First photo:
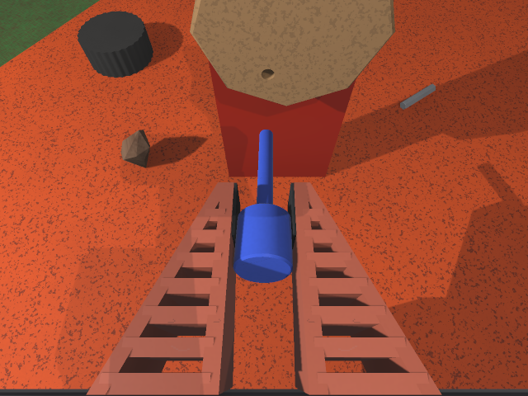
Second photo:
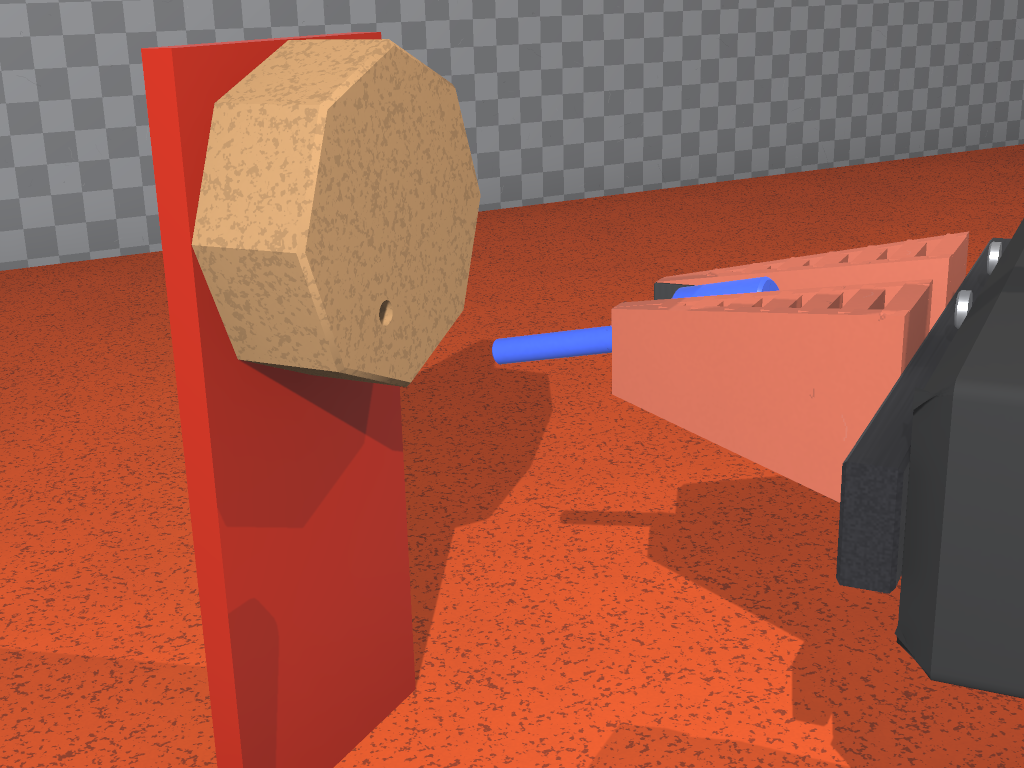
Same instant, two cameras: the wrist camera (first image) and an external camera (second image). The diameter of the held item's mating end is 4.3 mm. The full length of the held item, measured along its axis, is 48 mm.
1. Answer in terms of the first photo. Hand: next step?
Tilt the held item's rear end 11.8 deg away from the camera, pivoting on its leading end. Move the held item 1 mm right and 5 mm towards the camera. Then push it straight in.
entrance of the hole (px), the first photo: (267, 74)
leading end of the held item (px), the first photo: (266, 134)
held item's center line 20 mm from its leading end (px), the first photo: (265, 179)
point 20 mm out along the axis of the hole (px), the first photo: (268, 119)
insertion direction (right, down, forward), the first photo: [0.00, -0.88, 0.47]
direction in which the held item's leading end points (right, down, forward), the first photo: [0.02, -0.77, 0.64]
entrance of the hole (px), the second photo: (385, 313)
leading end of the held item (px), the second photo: (497, 351)
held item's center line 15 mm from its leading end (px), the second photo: (576, 343)
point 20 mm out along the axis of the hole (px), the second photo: (487, 323)
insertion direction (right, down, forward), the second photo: [-0.90, -0.11, 0.43]
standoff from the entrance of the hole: 22 mm
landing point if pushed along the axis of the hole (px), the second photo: (385, 339)
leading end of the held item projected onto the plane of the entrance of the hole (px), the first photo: (266, 85)
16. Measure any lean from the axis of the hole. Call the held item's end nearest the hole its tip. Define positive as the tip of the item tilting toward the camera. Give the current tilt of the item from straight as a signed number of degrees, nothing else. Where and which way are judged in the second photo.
-4.6
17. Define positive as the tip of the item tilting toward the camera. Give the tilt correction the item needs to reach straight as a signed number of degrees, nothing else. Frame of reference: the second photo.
4.6
